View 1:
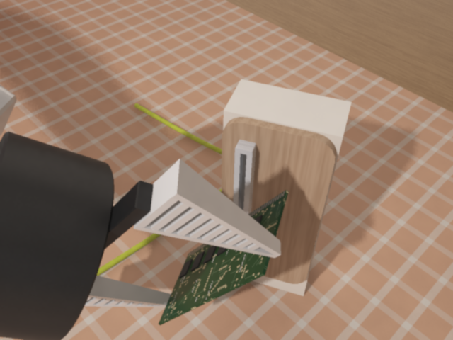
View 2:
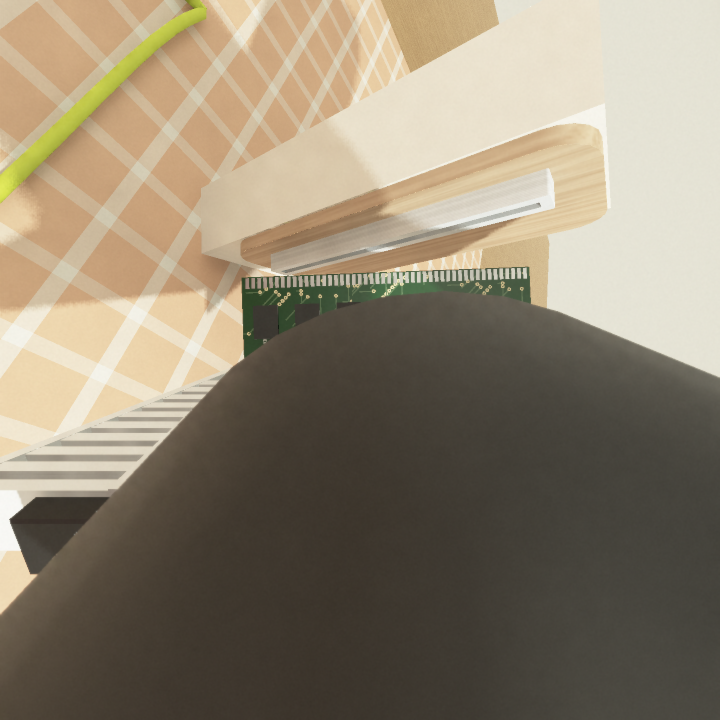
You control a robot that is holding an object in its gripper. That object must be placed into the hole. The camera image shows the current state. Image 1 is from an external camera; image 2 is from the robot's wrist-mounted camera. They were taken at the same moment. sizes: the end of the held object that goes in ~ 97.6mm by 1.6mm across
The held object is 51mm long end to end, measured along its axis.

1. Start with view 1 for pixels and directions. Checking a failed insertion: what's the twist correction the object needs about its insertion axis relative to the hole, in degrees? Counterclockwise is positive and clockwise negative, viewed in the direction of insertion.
35°
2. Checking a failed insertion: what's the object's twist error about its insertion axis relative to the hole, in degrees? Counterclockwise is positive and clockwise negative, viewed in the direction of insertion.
-35°
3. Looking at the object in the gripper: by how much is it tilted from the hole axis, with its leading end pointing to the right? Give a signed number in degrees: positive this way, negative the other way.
-2
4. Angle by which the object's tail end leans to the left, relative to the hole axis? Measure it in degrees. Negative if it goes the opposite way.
-2
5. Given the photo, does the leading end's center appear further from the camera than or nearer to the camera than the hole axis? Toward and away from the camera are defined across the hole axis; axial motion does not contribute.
nearer
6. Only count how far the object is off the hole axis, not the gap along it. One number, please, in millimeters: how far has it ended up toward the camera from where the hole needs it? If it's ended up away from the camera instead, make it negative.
+1 mm
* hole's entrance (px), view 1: (240, 215)
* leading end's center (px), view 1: (232, 225)
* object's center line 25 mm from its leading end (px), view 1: (219, 261)
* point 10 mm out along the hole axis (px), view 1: (235, 228)
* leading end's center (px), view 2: (385, 272)
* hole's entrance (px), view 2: (383, 246)
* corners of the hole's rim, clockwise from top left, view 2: (281, 270), (536, 203), (538, 207), (287, 272)
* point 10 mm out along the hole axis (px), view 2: (384, 274)
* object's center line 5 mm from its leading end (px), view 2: (385, 287)
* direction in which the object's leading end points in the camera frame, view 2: [-0.04, -1.00, 0.02]
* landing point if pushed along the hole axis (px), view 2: (384, 243)
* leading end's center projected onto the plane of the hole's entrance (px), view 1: (237, 213)
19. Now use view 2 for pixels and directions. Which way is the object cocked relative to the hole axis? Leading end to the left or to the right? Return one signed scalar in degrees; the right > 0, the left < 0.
-1
